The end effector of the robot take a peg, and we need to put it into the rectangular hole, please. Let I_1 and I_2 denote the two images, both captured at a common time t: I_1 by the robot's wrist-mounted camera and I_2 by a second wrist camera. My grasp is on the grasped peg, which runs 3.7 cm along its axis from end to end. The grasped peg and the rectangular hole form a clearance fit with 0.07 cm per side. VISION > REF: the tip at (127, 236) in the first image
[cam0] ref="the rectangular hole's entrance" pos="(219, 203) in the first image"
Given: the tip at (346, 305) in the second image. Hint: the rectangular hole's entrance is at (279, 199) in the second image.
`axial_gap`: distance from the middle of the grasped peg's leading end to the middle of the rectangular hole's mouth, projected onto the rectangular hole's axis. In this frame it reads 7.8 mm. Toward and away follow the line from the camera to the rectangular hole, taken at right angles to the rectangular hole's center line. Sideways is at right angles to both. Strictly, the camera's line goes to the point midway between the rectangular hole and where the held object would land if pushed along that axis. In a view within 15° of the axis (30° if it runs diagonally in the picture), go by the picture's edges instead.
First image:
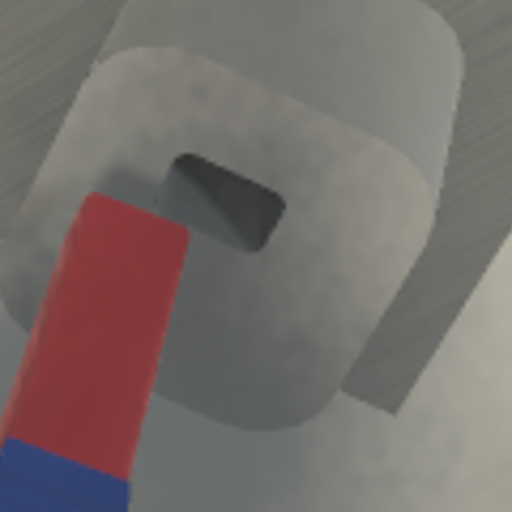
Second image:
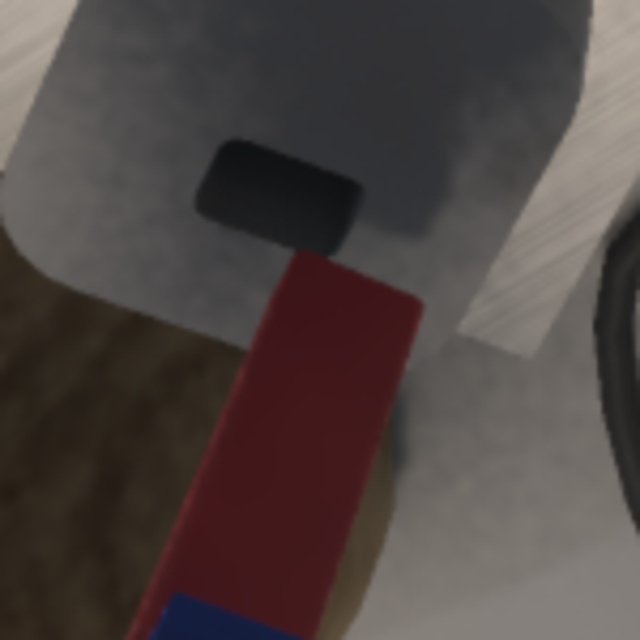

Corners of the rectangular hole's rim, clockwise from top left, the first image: (180, 147), (291, 199), (257, 258), (148, 208)
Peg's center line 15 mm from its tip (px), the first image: (87, 369)
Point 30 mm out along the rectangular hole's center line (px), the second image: (171, 551)
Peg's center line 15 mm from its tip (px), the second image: (279, 484)
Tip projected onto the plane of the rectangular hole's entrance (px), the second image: (366, 226)
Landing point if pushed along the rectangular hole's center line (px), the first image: (154, 177)
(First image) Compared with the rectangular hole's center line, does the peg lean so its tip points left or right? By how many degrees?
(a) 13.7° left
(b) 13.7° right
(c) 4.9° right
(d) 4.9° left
d
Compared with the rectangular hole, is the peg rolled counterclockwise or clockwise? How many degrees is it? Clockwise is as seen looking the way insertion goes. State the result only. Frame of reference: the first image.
0.0°
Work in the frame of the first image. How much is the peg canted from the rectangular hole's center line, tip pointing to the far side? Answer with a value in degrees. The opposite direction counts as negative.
+2.5
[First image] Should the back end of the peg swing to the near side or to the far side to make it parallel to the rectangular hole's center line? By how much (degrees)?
Far side, 2.5°
